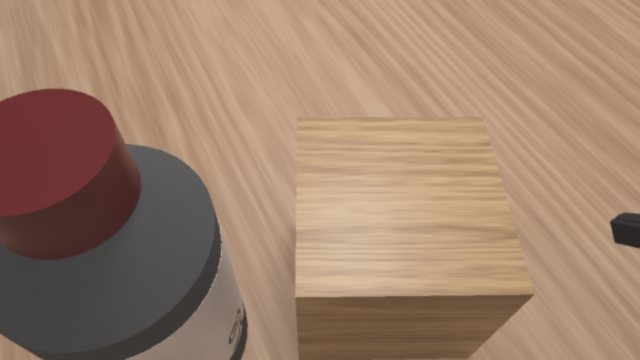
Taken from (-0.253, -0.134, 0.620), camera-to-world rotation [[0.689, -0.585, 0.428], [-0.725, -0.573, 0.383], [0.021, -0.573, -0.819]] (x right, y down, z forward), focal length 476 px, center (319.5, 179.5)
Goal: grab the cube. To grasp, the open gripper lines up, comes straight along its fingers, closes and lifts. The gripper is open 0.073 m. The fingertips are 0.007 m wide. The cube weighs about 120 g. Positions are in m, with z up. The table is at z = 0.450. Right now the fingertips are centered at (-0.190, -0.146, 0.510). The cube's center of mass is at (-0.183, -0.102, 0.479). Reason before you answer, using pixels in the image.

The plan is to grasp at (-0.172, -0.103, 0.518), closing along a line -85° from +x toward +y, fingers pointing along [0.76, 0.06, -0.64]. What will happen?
Open fingertips: (328, 90) and (559, 226)
Their height above the table: 0.068 m
Way in: clear.
Between the pads: nothing. They close 0.009 m to the side of it.
Answer: The fingers miss it, and close on air.
